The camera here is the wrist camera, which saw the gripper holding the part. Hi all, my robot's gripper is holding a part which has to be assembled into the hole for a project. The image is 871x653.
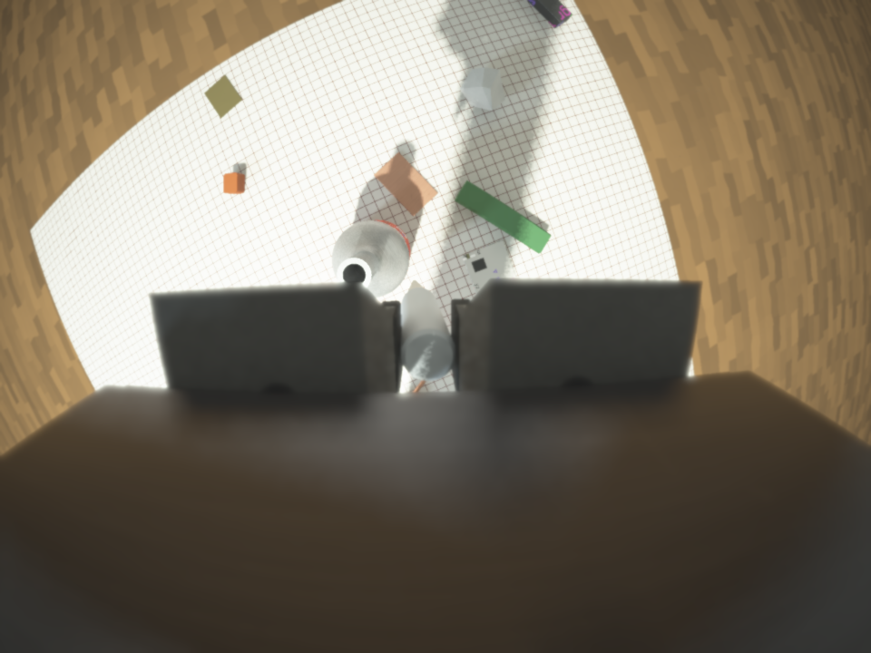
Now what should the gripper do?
Shift the part 37 mm left and 2 mm toward the bottom of the picture. Then guide it straight in.
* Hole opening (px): [354, 275]
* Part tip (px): [414, 281]
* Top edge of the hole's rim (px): [353, 263]
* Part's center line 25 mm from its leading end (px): [416, 290]
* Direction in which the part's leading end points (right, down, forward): [-0.07, -0.26, 0.96]
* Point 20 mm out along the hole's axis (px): [348, 280]
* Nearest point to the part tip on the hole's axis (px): [341, 287]
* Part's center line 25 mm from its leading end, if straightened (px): [414, 290]
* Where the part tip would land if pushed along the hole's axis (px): [414, 270]
